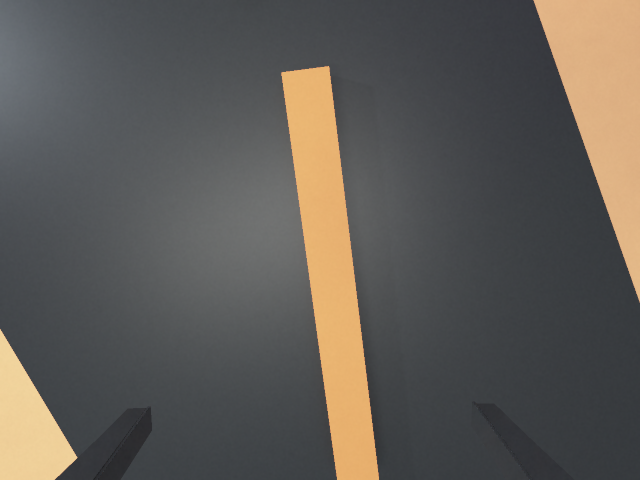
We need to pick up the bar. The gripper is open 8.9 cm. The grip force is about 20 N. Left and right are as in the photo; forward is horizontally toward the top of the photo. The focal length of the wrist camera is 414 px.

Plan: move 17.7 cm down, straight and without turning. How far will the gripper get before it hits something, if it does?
About 17.3 cm
